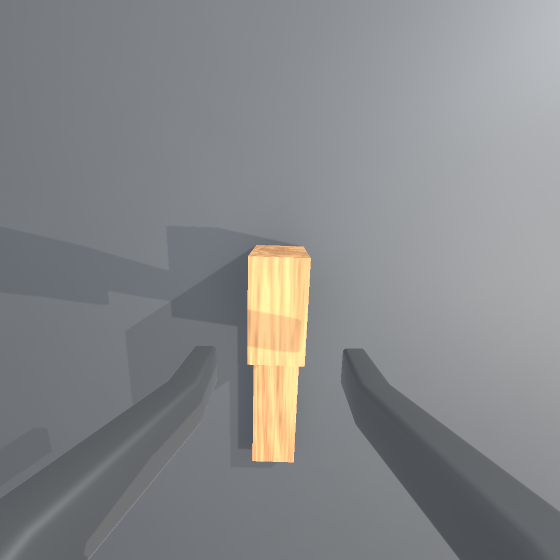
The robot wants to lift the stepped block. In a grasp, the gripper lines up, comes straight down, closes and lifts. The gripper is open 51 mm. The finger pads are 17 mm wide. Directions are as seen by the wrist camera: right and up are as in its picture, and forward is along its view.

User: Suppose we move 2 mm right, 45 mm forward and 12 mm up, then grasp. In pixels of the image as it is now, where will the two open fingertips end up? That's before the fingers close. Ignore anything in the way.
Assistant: [237, 319] and [327, 321]

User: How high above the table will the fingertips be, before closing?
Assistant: 17 mm

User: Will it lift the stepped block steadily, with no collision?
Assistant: Yes
